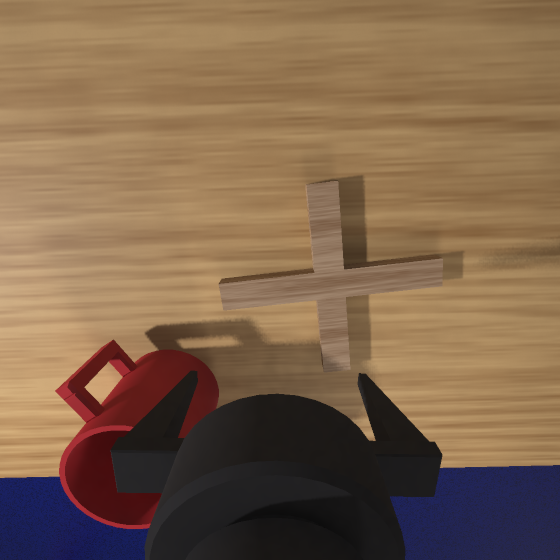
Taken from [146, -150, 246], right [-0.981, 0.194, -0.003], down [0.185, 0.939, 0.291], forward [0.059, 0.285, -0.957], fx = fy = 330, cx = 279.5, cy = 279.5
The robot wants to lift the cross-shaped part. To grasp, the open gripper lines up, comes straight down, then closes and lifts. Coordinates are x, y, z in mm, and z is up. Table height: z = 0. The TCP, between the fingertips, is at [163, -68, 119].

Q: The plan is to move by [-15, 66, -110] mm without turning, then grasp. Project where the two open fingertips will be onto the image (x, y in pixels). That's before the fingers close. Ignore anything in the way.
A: [269, 365] and [356, 366]

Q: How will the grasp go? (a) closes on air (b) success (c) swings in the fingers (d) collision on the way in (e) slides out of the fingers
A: b

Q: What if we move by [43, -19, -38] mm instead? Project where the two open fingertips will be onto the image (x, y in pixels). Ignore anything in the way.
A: [128, 319] and [259, 321]

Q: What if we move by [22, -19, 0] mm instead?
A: [136, 346] and [301, 349]

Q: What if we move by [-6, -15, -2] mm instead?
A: [202, 341] and [365, 344]

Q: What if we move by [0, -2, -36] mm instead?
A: [212, 335] and [342, 337]

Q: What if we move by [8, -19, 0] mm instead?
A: [167, 342] and [333, 344]

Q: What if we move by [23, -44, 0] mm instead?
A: [113, 292] and [287, 295]

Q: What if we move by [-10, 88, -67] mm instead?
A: [267, 425] and [366, 426]
